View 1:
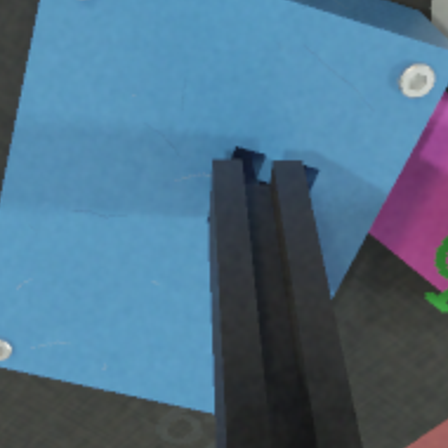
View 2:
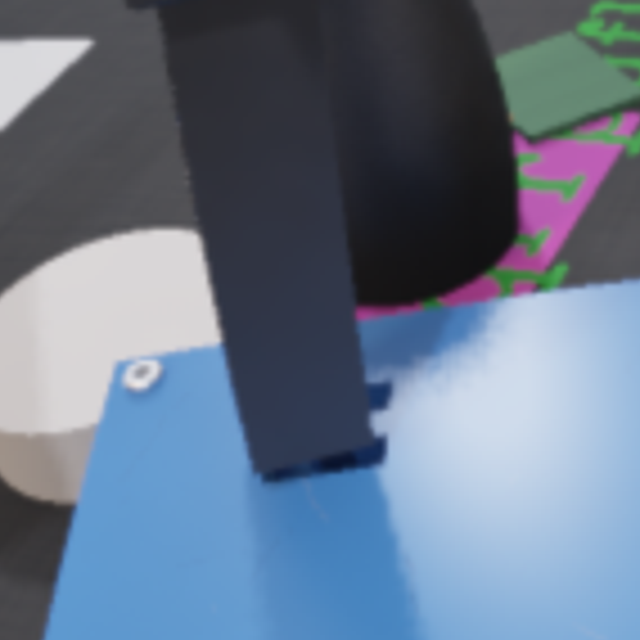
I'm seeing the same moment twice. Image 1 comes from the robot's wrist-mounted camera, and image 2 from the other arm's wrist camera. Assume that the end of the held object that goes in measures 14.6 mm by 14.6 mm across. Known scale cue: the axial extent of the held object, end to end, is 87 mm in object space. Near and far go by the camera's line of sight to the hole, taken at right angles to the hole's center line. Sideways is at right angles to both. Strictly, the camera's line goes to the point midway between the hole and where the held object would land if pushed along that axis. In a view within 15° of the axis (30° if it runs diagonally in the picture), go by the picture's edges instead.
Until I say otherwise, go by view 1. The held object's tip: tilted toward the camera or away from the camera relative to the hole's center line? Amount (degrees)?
6 degrees toward
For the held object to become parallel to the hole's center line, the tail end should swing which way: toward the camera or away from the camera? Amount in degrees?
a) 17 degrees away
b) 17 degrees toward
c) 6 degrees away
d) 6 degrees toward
d
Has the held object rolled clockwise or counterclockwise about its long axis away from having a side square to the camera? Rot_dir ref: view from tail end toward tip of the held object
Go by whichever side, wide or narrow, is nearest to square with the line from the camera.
clockwise
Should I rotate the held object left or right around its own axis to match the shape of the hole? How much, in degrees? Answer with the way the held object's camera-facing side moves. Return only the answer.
17 degrees right
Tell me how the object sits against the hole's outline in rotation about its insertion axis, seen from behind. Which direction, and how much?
Counterclockwise, 17 degrees
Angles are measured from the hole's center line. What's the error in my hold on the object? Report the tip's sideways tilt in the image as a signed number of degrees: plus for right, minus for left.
3°
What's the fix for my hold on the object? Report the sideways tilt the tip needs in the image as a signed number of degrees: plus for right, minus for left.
-3°
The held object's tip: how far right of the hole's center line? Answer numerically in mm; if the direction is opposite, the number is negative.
-1.4
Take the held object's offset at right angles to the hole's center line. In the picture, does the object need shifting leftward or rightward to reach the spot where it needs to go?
It needs shifting rightward.
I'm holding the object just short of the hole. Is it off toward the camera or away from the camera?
It's off toward the camera.
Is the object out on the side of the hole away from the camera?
No
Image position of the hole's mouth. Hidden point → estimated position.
(261, 196)
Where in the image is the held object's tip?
(253, 195)
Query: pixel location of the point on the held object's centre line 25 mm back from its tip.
(264, 295)
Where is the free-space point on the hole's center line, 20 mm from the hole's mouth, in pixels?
(276, 258)
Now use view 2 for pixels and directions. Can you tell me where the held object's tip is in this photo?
(302, 422)
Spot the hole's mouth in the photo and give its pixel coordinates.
(327, 430)
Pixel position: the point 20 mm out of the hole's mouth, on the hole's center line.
(284, 301)
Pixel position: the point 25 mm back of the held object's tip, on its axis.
(271, 249)
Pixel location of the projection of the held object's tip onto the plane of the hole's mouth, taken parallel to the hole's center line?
(311, 448)
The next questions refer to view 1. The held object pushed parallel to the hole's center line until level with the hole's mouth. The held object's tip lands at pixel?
(250, 183)
